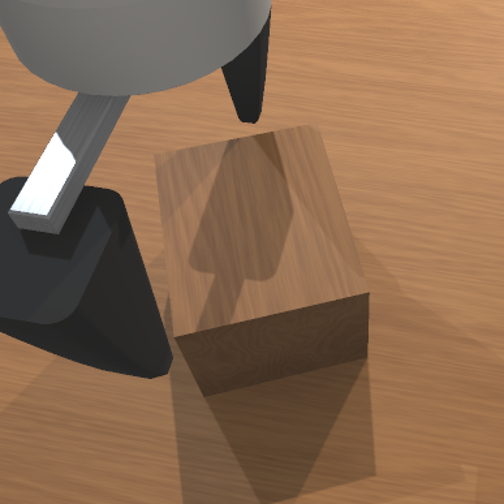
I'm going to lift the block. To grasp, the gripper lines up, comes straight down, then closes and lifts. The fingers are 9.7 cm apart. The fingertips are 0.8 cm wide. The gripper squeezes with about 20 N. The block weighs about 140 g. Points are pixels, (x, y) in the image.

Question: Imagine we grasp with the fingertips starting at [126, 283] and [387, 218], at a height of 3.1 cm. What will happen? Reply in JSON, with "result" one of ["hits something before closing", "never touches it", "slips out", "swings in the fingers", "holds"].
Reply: {"result": "holds"}
